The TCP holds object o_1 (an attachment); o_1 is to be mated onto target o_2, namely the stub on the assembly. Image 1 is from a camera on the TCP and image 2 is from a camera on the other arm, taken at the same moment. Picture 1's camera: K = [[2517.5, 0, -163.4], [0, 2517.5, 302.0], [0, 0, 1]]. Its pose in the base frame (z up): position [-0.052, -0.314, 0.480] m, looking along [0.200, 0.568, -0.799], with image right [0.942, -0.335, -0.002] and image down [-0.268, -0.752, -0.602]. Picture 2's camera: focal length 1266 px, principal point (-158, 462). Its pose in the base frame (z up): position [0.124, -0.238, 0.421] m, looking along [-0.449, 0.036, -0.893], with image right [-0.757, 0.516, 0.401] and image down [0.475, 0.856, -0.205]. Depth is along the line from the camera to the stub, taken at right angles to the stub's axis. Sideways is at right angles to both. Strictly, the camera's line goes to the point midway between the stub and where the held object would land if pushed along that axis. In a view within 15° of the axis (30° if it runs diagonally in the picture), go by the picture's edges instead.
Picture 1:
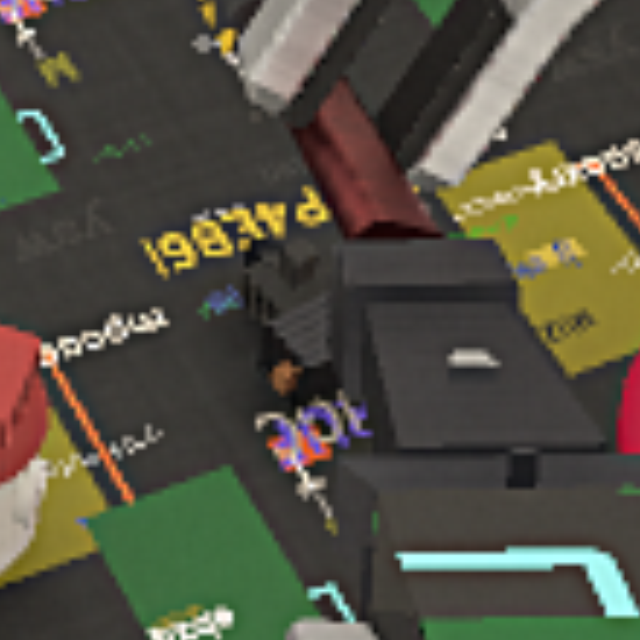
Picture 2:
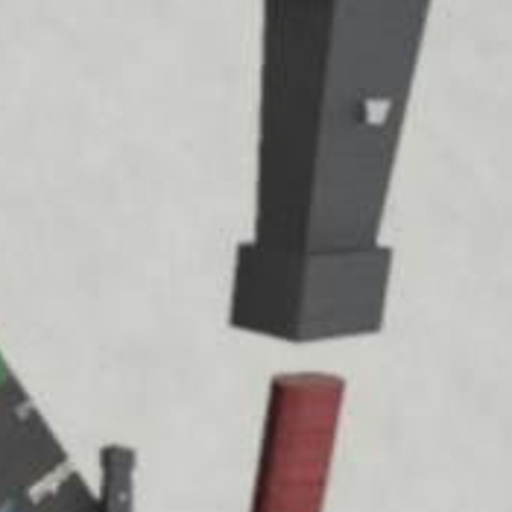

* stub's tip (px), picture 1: (401, 252)

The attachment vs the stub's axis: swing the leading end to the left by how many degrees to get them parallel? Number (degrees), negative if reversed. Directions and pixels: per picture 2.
+2

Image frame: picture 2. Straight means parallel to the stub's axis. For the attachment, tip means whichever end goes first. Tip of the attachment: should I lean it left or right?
Left.
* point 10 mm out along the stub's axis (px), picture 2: (325, 280)

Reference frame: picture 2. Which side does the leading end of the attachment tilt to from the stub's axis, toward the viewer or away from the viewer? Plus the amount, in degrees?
toward, 3 deg

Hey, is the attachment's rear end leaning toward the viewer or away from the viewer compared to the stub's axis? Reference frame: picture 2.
away

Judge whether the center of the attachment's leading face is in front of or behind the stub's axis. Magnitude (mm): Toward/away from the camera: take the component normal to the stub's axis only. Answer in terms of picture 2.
behind, 1 mm

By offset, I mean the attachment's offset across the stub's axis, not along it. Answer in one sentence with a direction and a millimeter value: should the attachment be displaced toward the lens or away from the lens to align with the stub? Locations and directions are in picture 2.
It should be displaced 1 mm toward the lens.
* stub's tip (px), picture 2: (308, 379)
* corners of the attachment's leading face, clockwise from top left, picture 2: (224, 326), (309, 316), (384, 332), (297, 344)
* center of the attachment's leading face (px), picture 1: (411, 294)
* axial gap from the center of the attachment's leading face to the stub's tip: 5 mm
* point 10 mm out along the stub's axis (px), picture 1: (428, 300)
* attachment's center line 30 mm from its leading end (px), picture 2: (346, 7)

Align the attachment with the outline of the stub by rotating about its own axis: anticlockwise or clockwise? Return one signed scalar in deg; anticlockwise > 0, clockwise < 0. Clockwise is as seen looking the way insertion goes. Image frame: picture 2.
-16
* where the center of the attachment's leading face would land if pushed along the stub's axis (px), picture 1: (399, 272)
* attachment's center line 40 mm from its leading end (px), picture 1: (526, 568)
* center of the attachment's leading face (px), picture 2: (304, 329)
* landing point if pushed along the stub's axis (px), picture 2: (296, 374)
